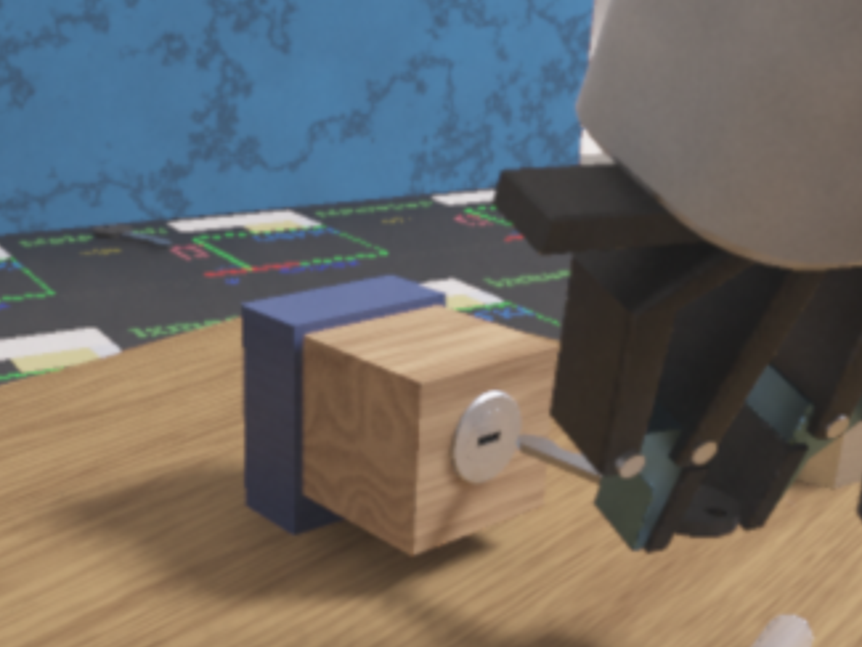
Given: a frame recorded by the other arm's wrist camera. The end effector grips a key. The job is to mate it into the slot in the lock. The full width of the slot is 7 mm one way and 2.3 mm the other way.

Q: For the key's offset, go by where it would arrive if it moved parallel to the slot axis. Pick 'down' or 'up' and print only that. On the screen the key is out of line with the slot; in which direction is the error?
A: up
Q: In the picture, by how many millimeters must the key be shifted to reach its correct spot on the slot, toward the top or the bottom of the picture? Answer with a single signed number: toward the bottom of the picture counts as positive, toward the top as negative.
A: +2.5 mm
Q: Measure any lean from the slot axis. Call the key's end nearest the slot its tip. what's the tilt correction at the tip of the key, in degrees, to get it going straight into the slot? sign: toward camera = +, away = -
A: -3.8°
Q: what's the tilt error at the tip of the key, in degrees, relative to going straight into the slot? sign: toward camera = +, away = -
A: +3.8°
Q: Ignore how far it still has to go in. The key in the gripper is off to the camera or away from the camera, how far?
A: Away from the camera, 3.3 mm.
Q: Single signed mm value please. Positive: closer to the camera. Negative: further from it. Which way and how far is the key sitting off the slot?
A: -3.3
